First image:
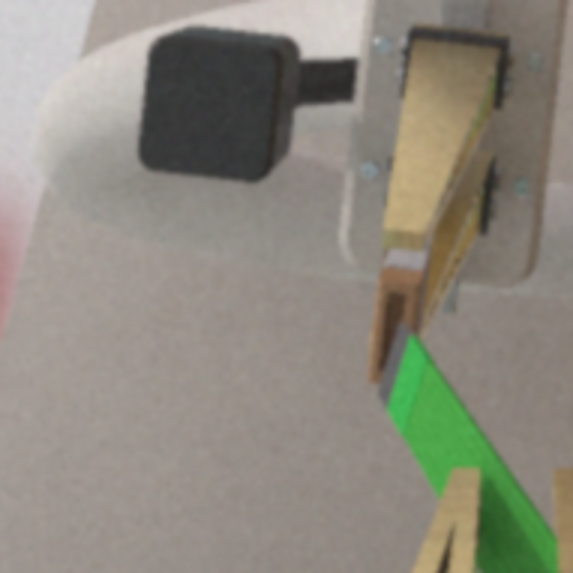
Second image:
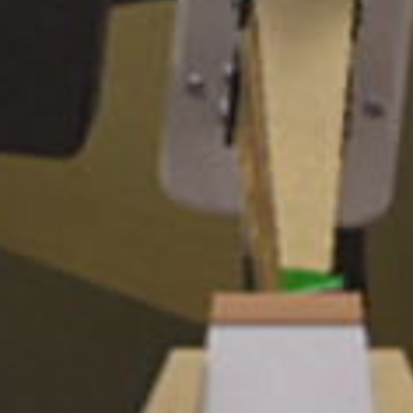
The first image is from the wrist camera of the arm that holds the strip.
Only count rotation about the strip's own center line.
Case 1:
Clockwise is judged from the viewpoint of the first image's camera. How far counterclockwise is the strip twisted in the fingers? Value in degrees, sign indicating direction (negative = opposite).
-19
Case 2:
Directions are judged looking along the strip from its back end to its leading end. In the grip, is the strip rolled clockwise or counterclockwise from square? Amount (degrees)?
19° clockwise
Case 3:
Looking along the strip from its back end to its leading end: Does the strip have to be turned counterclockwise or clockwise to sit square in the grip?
counterclockwise
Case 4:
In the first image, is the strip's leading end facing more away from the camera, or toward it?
away
